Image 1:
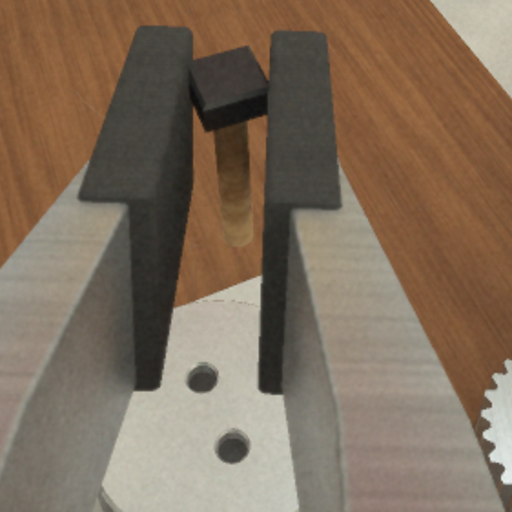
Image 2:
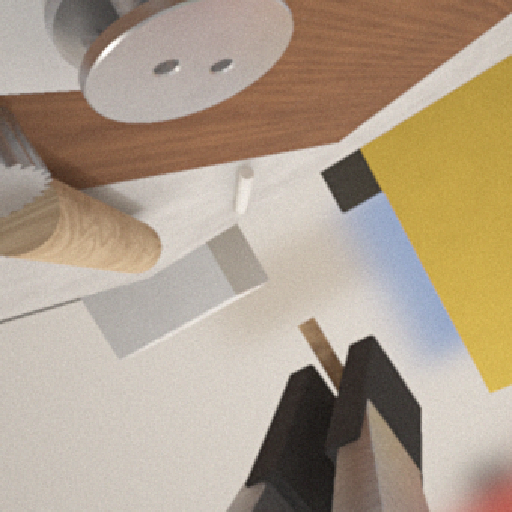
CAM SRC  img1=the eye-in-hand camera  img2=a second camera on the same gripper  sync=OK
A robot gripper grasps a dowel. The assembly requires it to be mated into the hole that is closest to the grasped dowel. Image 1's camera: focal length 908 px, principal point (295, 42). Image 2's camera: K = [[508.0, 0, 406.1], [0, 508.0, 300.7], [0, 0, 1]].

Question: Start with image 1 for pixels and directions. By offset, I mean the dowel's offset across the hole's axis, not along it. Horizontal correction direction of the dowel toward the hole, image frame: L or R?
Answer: L

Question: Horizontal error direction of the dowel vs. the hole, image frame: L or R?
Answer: R

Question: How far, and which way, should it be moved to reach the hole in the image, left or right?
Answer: 1.2 mm left

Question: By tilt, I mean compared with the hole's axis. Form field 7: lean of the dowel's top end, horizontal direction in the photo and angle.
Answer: Left, 2.4°

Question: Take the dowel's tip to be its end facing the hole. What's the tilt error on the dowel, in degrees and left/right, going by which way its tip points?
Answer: 2.4° right

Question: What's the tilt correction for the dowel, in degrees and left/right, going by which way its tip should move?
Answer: 2.4° left
